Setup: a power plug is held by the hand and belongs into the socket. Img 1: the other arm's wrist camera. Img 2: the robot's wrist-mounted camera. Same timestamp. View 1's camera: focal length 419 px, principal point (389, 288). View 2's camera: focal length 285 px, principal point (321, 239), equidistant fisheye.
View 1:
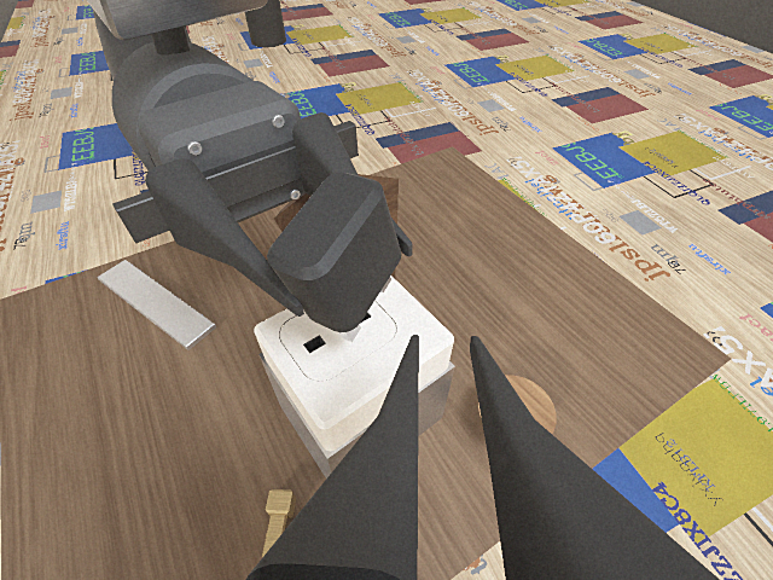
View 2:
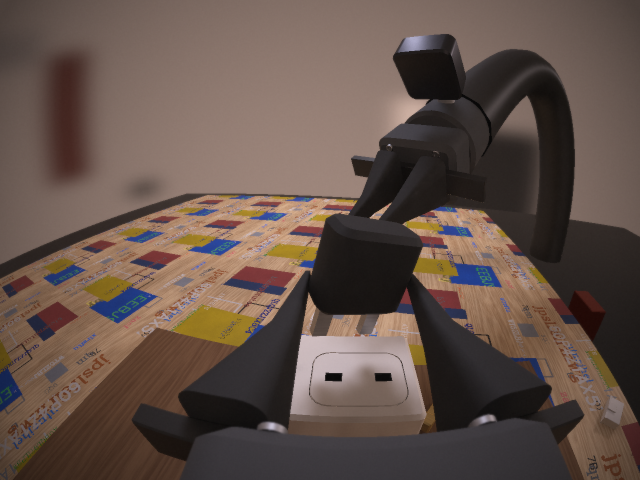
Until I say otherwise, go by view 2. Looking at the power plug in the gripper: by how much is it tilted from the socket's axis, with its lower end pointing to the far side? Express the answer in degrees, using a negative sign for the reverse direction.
0.1

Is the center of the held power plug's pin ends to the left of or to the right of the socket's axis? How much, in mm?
9 mm left

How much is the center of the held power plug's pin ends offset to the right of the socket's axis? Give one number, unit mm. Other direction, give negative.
-9

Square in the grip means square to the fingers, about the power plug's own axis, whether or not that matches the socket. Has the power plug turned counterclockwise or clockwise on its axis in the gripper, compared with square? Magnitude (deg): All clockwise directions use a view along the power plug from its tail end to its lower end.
21.6° counterclockwise
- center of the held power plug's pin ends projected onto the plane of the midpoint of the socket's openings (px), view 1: (369, 336)
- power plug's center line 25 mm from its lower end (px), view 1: (349, 270)
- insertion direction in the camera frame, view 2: [0.01, 0.94, 0.33]
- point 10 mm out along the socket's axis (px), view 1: (336, 315)
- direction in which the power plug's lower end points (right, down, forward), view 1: [0.20, 0.53, 0.82]
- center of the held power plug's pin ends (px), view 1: (368, 308)
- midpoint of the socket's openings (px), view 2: (358, 377)

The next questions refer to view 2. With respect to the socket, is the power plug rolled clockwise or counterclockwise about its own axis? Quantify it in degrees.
21.7° counterclockwise

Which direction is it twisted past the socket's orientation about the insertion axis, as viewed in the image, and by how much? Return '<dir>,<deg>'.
counterclockwise,21.7
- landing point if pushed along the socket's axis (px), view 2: (340, 361)
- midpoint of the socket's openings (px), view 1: (338, 330)

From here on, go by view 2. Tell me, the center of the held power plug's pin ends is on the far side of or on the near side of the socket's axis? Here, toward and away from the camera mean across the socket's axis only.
far side

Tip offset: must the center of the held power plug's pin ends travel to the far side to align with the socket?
no

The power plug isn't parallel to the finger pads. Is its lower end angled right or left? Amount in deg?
14.4° left
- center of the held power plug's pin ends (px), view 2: (341, 333)

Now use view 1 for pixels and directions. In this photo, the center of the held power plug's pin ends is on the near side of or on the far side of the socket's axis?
near side

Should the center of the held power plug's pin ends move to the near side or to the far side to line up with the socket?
far side
